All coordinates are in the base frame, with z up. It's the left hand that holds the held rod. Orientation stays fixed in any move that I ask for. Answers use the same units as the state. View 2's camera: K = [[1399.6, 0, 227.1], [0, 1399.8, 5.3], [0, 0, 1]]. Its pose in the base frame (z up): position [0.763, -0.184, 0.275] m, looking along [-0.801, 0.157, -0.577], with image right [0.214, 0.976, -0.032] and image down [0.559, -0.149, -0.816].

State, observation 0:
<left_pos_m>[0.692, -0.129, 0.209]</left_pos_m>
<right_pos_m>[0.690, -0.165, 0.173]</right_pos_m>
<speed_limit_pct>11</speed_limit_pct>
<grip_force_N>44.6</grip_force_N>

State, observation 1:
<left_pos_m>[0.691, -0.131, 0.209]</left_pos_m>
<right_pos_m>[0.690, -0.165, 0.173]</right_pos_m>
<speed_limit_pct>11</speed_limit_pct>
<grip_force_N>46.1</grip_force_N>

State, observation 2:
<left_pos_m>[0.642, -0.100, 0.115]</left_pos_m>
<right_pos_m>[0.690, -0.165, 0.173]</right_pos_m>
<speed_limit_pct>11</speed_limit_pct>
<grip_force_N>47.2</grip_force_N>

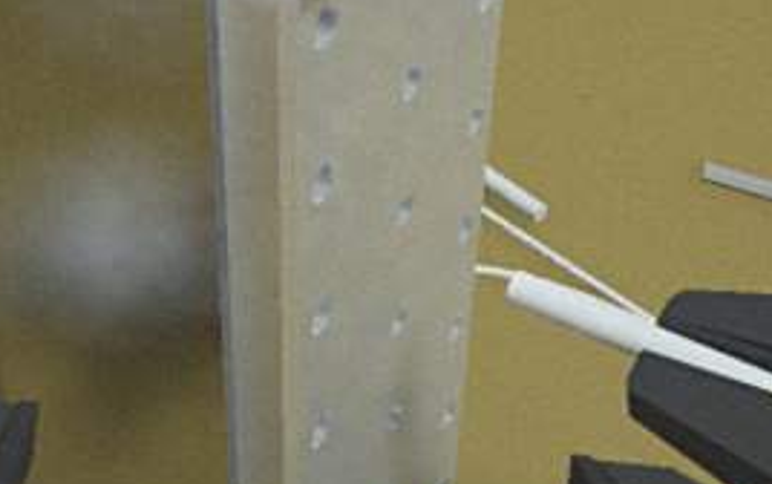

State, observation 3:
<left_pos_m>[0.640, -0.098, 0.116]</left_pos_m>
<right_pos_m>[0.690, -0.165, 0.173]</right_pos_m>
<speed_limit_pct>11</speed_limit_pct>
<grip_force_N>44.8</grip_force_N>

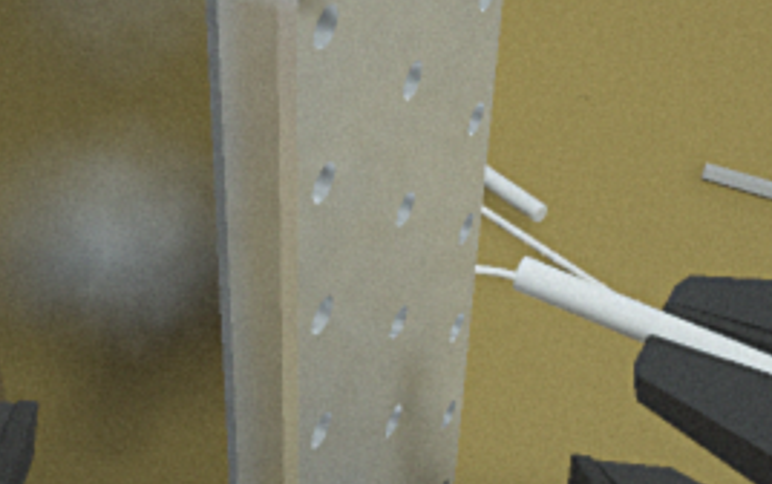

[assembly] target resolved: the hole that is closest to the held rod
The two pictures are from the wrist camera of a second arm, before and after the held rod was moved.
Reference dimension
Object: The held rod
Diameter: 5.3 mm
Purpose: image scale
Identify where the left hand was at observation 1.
[0.691, -0.131, 0.209]
